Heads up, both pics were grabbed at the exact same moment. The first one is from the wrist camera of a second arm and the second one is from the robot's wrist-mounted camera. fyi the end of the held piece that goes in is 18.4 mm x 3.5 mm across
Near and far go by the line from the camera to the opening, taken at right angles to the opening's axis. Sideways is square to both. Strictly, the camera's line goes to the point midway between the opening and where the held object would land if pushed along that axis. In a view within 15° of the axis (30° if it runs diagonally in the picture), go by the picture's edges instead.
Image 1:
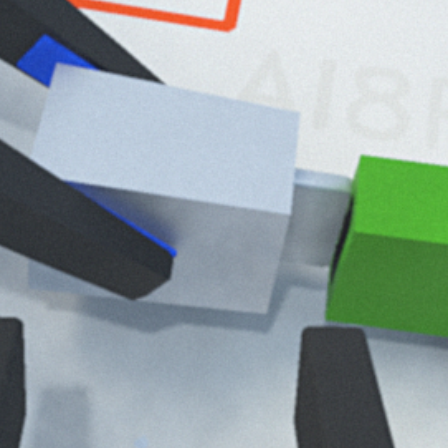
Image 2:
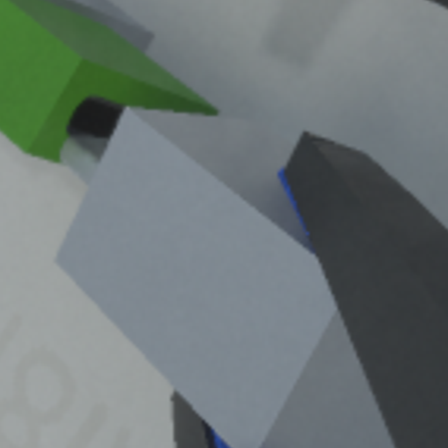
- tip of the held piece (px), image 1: [339, 223]
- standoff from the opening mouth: 0.5 mm
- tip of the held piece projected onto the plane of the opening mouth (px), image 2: [112, 149]
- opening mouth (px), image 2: [127, 131]
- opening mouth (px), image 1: [341, 241]
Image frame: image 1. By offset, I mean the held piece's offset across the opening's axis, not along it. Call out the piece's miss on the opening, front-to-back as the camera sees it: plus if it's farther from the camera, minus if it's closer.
+0.9 mm
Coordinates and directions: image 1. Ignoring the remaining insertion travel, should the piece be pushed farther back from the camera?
No.
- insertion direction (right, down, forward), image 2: [-0.61, -0.56, 0.56]
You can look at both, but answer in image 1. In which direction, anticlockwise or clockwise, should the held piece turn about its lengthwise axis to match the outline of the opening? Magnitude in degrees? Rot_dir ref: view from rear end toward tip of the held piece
10.1° clockwise
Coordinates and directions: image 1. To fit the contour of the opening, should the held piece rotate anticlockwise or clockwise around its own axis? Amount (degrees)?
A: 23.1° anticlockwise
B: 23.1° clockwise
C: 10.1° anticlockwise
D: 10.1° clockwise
D
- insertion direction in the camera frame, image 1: [0.99, 0.14, -0.04]
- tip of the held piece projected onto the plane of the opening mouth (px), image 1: [343, 224]
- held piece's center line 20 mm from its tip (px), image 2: [222, 243]
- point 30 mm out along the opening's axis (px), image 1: [142, 214]
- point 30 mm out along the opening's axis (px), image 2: [297, 268]
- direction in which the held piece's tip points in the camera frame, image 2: [-0.59, -0.57, 0.57]
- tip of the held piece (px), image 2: [115, 151]
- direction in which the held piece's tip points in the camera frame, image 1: [0.99, 0.15, -0.03]
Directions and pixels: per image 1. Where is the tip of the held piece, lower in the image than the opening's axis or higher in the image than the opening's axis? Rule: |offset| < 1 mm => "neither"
higher
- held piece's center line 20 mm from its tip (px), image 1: [207, 203]
